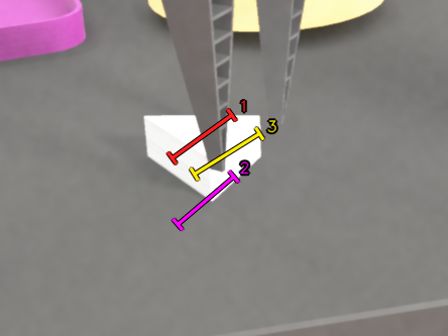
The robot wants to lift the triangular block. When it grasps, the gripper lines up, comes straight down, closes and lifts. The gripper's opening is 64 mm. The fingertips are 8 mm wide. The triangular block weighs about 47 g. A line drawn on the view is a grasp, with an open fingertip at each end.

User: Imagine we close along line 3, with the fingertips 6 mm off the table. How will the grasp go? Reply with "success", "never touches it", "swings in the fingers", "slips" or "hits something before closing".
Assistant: hits something before closing
